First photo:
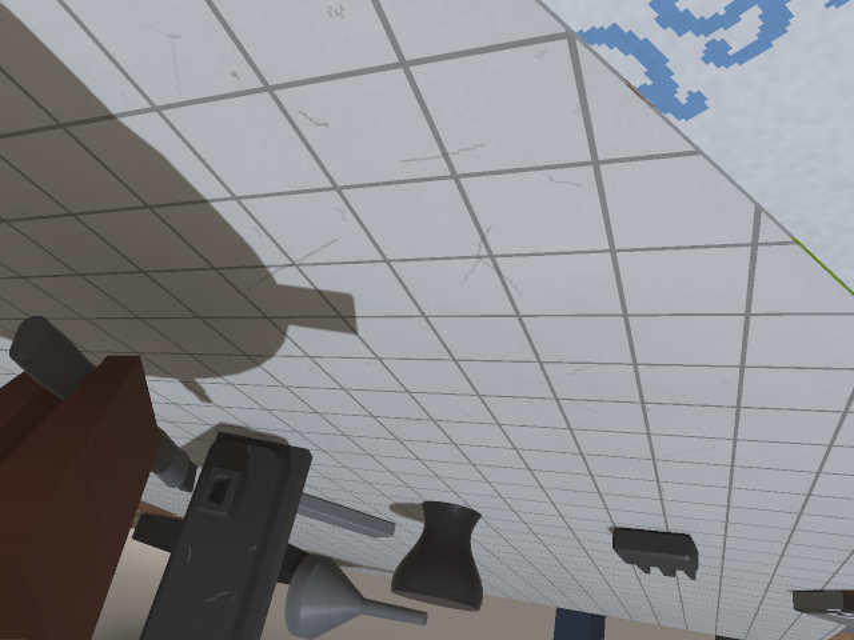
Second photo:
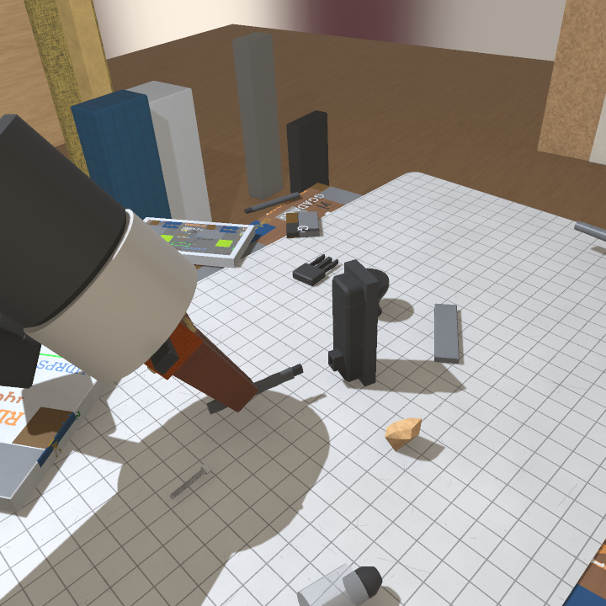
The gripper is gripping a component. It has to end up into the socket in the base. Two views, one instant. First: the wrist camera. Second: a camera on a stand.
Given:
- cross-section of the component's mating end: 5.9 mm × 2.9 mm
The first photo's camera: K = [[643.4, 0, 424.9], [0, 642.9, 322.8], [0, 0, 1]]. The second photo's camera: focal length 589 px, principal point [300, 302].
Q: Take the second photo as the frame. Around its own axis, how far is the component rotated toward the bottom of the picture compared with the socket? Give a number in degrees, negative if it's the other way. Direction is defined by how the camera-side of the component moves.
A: -11

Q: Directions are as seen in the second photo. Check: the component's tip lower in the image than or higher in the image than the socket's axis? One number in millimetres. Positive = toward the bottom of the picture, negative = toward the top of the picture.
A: -2.0

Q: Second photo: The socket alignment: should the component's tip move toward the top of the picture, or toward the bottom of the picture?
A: Down

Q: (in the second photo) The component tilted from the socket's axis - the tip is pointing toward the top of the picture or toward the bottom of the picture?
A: Up

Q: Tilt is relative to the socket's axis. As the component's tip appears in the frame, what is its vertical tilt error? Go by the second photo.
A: Tip tilted up

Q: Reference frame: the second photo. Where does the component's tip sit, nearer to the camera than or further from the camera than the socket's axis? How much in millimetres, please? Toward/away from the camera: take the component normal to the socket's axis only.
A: 1.7 mm nearer

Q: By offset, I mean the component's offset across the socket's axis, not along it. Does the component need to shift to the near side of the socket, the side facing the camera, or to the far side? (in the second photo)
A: far
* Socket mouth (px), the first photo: [218, 489]
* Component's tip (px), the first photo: [188, 479]
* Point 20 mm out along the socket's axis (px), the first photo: [190, 466]
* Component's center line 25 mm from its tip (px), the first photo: [138, 435]
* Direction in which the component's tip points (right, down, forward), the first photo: [0.05, 0.53, 0.85]
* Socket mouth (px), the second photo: [330, 361]
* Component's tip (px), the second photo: [301, 368]
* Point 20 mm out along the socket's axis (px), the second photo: [300, 372]
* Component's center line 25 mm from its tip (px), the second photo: [263, 385]
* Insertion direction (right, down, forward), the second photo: [0.91, -0.28, 0.31]
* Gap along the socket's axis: 19.1 mm
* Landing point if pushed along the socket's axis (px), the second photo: [330, 358]
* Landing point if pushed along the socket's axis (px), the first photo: [215, 499]

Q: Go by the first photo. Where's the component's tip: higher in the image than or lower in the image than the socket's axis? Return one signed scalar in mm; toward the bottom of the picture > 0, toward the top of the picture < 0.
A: +2.6

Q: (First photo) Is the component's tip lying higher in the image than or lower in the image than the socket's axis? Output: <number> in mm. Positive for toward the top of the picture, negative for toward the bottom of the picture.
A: -2.6
